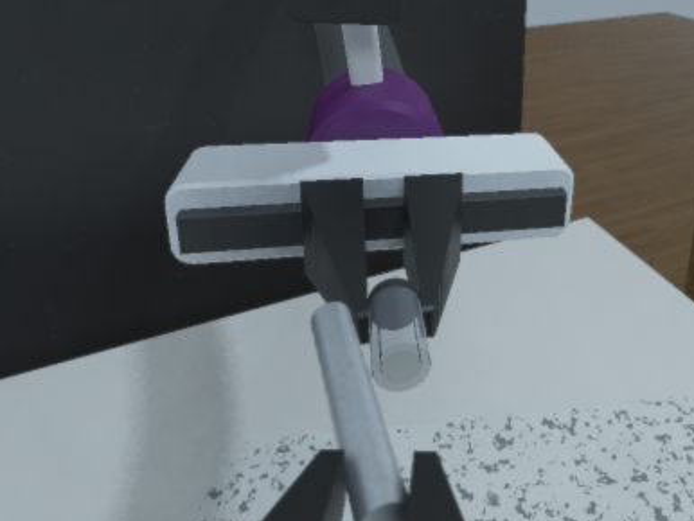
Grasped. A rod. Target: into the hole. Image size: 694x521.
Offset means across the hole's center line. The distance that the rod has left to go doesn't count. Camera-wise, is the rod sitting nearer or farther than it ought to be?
nearer
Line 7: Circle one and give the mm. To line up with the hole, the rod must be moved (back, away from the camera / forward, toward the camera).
Back, away from the camera, 16.3 mm
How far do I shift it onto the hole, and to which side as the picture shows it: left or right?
14.2 mm to the right
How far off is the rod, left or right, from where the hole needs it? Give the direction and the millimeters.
14.2 mm left
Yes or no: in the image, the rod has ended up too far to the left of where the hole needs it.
Yes
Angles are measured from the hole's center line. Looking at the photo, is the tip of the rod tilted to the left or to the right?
To the left.
